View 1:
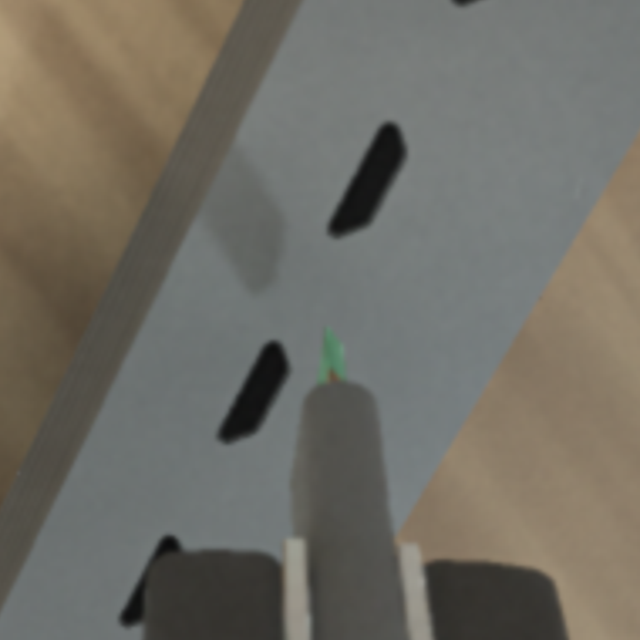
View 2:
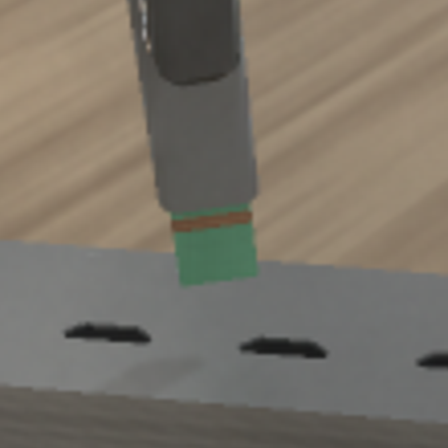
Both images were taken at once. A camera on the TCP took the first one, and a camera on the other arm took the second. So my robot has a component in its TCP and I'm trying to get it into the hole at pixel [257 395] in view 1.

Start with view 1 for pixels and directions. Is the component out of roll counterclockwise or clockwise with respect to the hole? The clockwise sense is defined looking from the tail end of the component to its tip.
Counterclockwise
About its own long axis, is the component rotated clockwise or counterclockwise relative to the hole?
Counterclockwise
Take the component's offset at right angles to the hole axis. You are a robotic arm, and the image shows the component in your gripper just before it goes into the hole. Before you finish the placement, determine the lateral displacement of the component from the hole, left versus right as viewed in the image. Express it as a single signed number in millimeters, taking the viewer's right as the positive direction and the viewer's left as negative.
+4.9 mm
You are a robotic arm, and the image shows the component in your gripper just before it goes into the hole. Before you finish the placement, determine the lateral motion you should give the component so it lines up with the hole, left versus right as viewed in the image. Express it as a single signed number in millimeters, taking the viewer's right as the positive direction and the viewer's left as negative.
-4.9 mm
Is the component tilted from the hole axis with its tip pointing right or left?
Right
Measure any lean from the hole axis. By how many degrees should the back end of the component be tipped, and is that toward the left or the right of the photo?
4°, toward the right.
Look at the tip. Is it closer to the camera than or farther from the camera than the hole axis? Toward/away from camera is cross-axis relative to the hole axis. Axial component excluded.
Closer
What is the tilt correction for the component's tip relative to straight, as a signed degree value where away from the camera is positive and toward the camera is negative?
-4°
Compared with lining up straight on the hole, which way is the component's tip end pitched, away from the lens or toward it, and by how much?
Away from the lens, 4°
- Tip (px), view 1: (327, 376)
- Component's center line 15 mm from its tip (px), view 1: (337, 492)
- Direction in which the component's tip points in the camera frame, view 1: [0.08, -0.48, 0.87]
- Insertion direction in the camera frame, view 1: [0.00, -0.53, 0.85]
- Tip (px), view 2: (219, 277)
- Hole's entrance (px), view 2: (284, 347)
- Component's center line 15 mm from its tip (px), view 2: (201, 142)
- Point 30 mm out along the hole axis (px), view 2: (269, 54)
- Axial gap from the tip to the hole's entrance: 6.3 mm
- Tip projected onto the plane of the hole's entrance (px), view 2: (223, 332)
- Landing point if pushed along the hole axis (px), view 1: (317, 329)
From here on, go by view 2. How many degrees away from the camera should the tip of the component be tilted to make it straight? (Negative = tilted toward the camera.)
-5°
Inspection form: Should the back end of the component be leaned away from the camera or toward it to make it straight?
The back end should be leaned 5° away from the camera.
